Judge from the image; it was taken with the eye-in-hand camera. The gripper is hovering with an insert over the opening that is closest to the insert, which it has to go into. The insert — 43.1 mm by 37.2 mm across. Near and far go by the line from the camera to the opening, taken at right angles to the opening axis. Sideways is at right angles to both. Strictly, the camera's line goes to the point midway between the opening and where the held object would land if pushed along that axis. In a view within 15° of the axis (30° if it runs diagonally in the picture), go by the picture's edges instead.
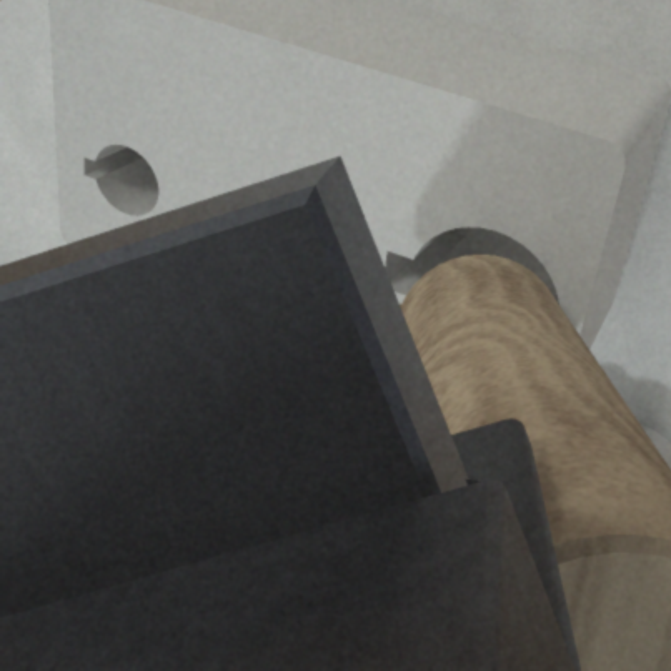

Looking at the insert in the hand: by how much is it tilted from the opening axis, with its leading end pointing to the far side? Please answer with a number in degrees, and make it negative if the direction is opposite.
25

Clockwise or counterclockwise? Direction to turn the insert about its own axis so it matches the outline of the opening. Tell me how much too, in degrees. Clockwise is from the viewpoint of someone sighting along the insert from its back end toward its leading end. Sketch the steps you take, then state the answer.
Across its leading end, its midline runs from (386, 321) to (566, 348)
Matched to the opening, that would run from (386, 319) to (566, 350)
So it's rolled about 1° counterclockwise
So: 1° clockwise

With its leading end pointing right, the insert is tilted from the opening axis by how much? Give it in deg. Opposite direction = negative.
-15
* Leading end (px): (478, 335)
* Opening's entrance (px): (481, 302)
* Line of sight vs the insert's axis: 19°
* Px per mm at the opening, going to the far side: 3.6
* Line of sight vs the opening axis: 34°
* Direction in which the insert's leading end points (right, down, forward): [-0.16, -0.24, 0.96]
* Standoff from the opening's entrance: 10.8 mm
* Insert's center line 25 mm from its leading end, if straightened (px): (434, 394)
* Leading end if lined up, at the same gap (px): (464, 323)
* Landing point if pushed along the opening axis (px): (494, 313)
